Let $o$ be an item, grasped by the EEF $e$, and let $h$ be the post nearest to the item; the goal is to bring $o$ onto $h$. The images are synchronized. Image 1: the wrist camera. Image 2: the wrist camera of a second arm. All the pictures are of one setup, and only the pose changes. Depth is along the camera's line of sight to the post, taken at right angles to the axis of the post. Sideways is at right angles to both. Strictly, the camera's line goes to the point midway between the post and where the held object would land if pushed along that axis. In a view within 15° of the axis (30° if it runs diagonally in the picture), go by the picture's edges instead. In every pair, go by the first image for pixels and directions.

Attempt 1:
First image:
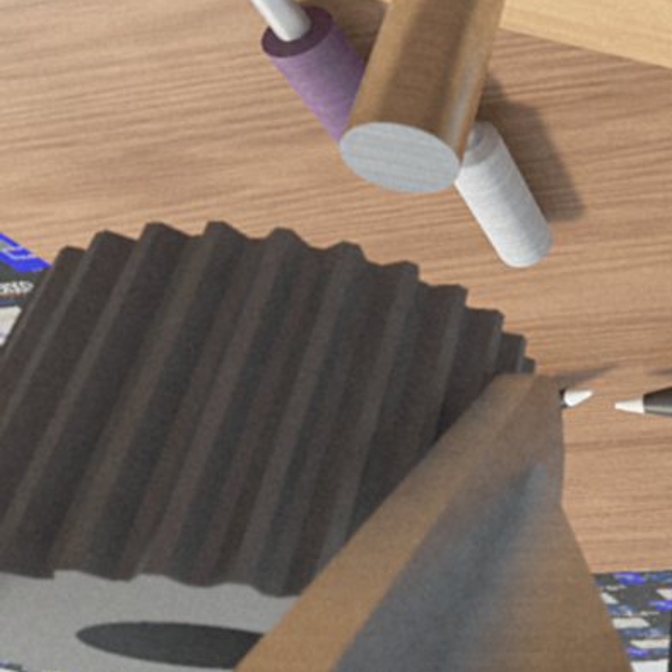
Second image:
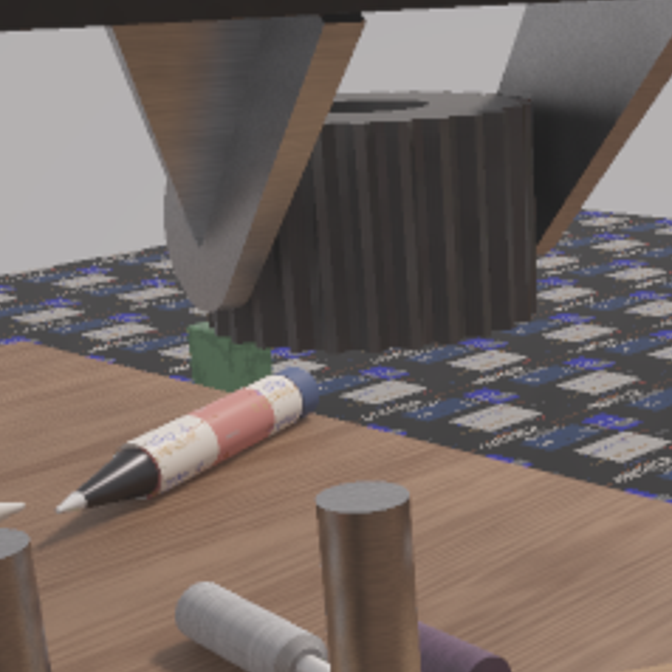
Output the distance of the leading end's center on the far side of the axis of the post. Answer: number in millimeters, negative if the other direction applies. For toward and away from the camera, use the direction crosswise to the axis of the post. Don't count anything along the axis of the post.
-5
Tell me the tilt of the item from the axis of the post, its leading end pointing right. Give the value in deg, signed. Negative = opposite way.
0
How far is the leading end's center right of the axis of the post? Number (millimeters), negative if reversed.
-3
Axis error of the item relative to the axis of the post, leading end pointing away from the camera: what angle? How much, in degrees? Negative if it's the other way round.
0
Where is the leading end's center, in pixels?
(304, 347)
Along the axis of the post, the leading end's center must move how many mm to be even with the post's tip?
24 mm

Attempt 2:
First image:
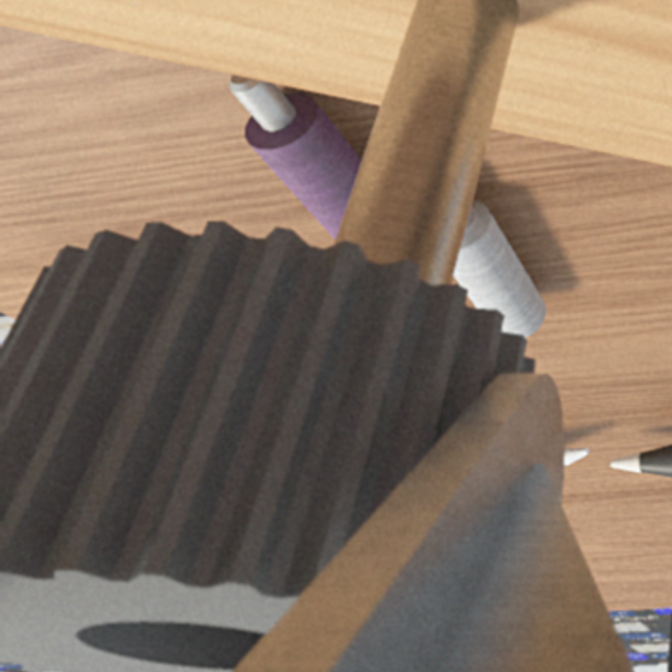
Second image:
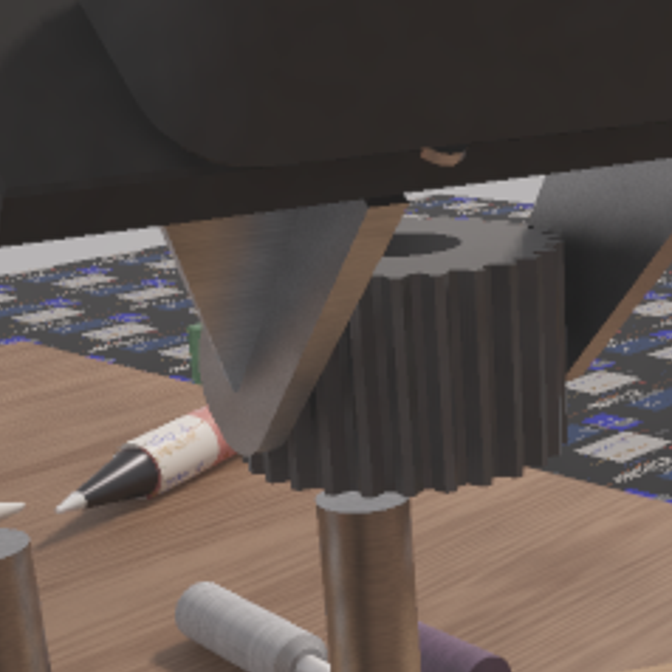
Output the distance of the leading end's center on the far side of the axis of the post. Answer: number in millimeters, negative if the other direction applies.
-10
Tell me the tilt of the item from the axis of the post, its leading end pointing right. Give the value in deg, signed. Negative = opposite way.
0
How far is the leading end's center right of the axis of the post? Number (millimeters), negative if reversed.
-5
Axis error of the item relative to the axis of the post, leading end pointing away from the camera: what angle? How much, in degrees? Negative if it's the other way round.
0
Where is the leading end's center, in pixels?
(304, 347)
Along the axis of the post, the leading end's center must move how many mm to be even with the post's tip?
10 mm

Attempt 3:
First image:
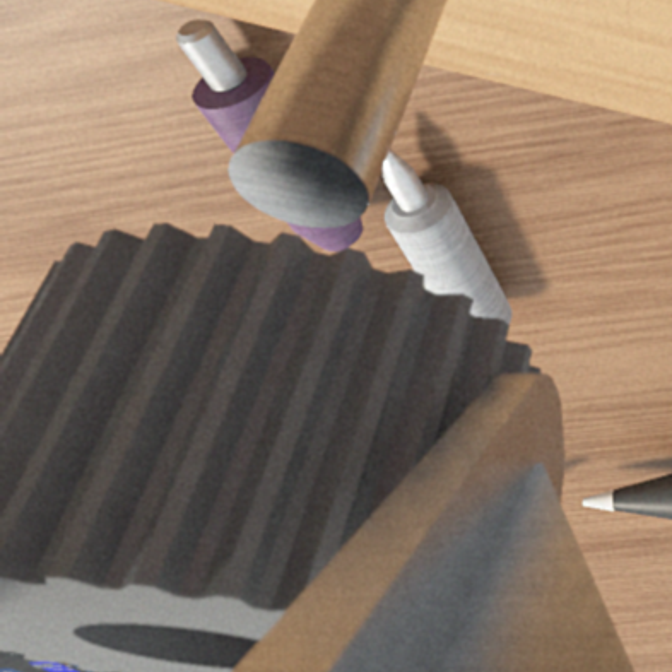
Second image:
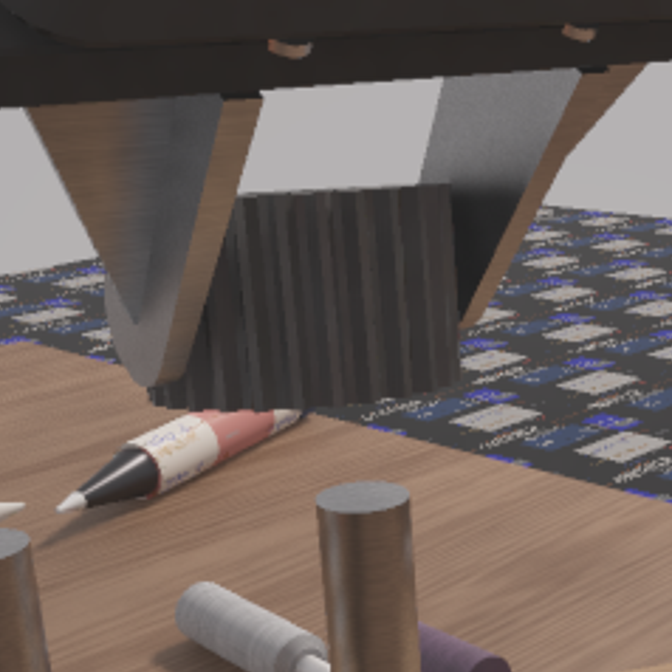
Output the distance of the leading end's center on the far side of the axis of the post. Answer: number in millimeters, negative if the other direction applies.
+2
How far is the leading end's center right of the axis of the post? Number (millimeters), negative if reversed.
+6
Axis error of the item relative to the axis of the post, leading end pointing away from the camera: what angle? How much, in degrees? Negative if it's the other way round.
-7
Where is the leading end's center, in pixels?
(311, 347)
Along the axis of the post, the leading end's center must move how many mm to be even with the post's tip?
14 mm

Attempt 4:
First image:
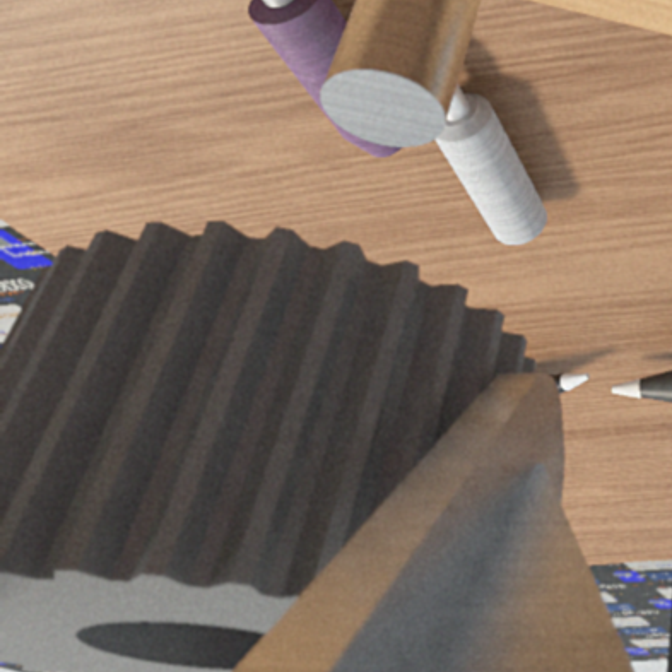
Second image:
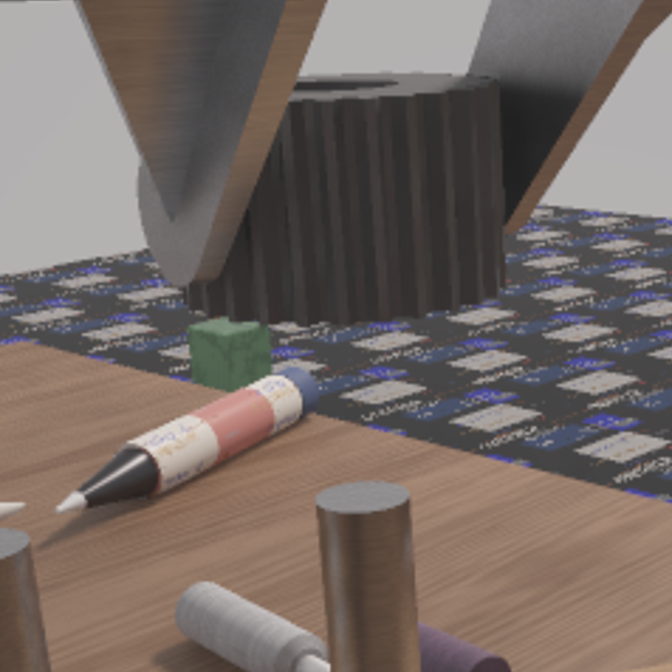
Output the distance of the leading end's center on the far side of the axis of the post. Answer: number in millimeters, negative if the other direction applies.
0
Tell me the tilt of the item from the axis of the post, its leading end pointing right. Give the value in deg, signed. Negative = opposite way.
0
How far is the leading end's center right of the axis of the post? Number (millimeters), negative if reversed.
0
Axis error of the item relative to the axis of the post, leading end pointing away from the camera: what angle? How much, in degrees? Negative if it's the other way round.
0
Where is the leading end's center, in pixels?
(304, 347)
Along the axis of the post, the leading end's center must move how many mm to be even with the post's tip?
26 mm

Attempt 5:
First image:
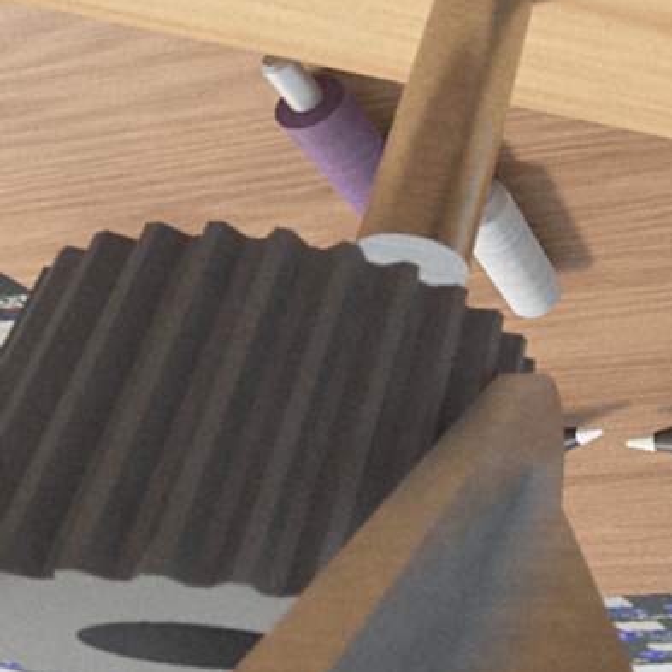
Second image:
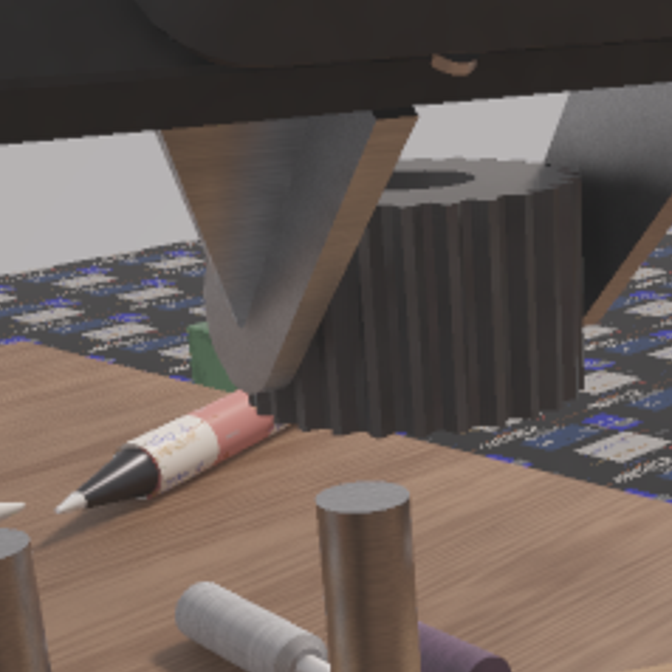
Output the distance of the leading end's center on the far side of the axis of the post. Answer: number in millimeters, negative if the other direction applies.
-13
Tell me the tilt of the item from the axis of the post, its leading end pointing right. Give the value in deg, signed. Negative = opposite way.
0
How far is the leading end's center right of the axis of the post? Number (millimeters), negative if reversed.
-7
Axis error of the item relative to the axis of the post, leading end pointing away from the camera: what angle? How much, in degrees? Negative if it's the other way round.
0
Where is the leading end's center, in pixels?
(304, 347)
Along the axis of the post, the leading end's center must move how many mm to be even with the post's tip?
17 mm
